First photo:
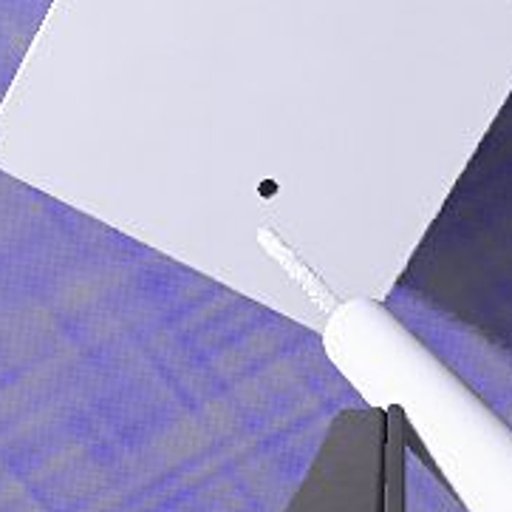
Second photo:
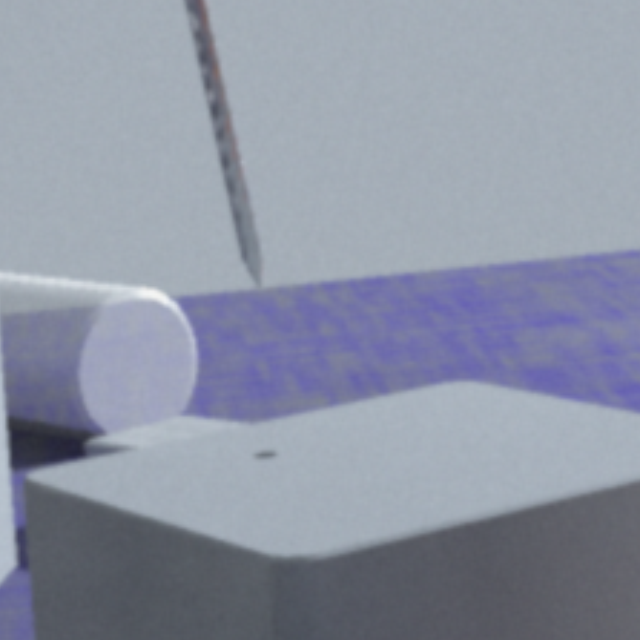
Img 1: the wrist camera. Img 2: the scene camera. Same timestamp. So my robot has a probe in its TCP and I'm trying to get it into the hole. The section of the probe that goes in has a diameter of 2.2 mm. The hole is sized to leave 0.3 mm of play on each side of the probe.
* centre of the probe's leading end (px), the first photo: [258, 228]
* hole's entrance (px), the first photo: [268, 189]
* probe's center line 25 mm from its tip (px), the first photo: [321, 293]
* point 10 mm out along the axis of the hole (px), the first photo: [263, 216]
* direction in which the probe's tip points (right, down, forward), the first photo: [-0.36, -0.32, 0.88]
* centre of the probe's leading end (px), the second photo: [259, 286]
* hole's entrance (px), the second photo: [264, 455]
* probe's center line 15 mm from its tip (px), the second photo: [229, 152]
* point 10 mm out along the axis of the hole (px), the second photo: [256, 354]
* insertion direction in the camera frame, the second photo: [0.08, 1.00, -0.05]
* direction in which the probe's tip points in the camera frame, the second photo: [0.18, 0.94, 0.29]
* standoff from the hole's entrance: 0.0167 m
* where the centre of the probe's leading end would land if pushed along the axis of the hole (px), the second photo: [273, 455]
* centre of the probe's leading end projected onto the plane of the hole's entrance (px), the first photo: [268, 181]
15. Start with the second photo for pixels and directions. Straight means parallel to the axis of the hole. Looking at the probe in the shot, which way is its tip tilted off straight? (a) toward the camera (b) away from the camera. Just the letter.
b
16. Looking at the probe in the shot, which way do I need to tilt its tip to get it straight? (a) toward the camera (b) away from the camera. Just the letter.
a
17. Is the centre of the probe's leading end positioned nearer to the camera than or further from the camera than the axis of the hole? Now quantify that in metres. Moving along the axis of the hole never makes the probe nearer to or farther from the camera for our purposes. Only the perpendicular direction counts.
0.0005 m nearer
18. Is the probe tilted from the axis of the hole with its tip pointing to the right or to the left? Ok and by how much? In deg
7° right
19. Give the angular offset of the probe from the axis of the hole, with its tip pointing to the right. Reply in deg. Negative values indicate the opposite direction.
7
